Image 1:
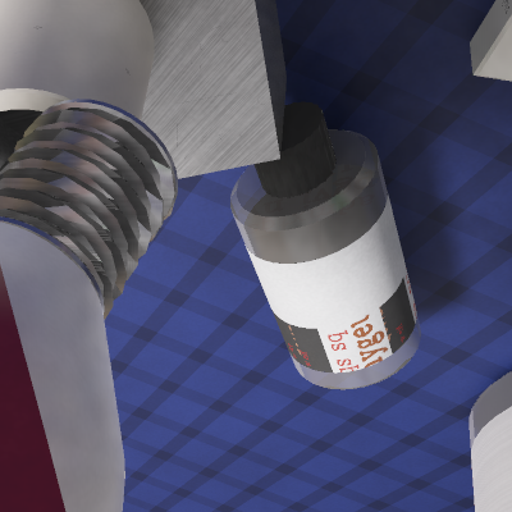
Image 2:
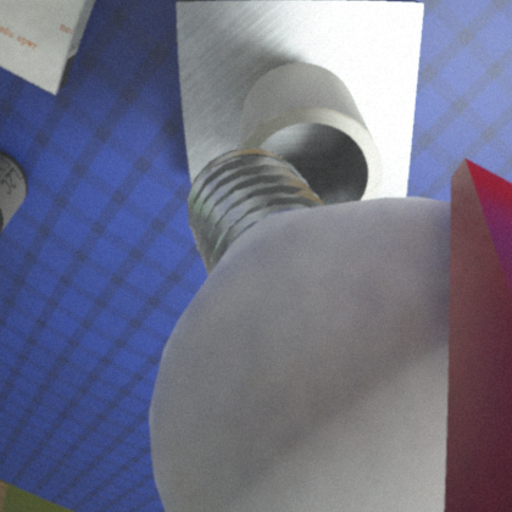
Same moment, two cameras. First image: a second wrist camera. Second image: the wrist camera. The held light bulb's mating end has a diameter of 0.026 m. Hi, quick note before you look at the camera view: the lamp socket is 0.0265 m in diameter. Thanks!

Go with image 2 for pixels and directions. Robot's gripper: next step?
Swing the held light bulb's tail end 19 degrees left, pivoting on its leading end. Shift the held light bulb 14 mm right and 2 mm to the near side. Then guide it straight in.
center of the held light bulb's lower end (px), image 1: (103, 164)
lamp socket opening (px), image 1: (27, 178)
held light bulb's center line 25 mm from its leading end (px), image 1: (25, 282)
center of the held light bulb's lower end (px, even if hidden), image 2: (243, 200)
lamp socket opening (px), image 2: (309, 179)
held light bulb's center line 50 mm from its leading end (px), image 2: (360, 377)
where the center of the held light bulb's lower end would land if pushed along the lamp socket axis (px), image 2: (244, 191)
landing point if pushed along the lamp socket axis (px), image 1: (107, 148)
